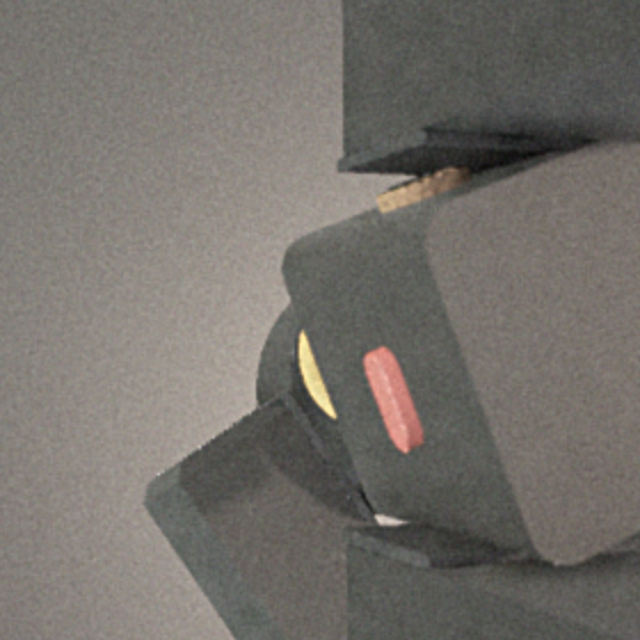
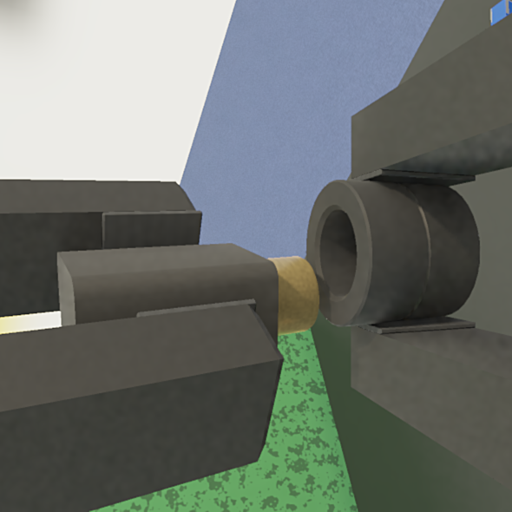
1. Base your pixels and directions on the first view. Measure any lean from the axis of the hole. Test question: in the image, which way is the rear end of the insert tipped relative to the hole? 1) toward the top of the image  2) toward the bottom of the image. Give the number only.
2
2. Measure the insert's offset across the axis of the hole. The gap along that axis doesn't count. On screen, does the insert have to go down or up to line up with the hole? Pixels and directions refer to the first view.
Down
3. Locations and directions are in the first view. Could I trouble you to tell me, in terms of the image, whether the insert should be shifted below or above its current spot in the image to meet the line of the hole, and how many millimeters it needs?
Below, 3.9 mm
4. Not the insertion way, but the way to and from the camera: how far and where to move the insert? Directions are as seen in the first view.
10.0 mm farther from the camera
